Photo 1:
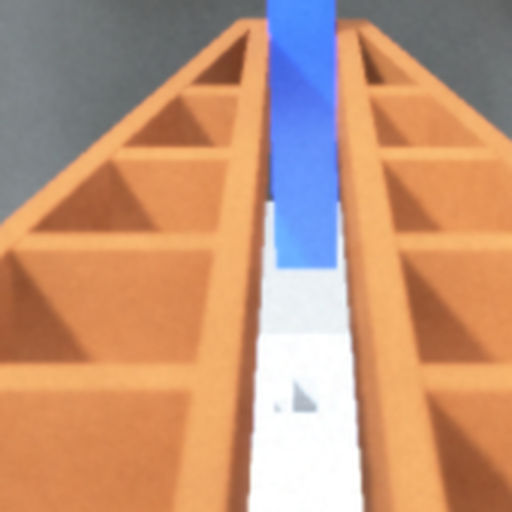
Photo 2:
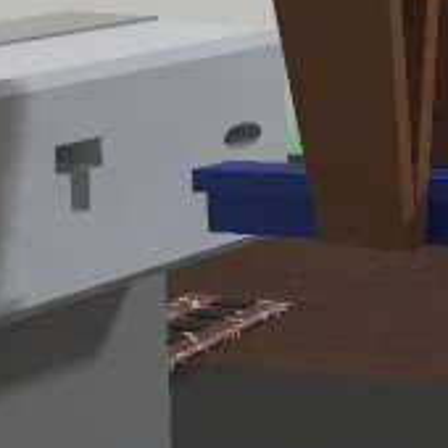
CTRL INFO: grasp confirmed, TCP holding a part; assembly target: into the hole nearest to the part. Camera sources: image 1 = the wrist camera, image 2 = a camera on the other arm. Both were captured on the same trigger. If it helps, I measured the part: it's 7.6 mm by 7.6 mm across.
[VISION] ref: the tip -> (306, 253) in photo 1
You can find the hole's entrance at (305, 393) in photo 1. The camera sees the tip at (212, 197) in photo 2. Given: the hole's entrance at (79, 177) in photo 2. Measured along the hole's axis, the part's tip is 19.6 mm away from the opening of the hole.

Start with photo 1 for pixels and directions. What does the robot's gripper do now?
Swing the part's rear end 3 degrees farther from the camera, pivoting on its tip. Move the part 0.7 mm closer to the camera. Then slide it straight in.
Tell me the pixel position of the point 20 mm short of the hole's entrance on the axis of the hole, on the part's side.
(306, 252)
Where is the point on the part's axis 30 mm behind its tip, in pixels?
(301, 29)
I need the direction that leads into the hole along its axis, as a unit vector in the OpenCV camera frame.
[0.00, 0.97, 0.25]
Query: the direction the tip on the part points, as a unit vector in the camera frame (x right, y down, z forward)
[0.02, 0.95, 0.30]
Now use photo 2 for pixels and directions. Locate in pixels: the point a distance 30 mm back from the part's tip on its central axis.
(442, 208)
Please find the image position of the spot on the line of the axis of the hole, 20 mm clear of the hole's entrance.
(215, 192)
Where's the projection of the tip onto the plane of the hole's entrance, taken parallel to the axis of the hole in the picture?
(79, 183)
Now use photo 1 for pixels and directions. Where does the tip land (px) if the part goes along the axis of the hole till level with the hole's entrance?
(306, 390)
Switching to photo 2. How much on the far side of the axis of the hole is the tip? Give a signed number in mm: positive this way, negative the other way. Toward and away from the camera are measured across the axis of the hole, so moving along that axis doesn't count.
0.1
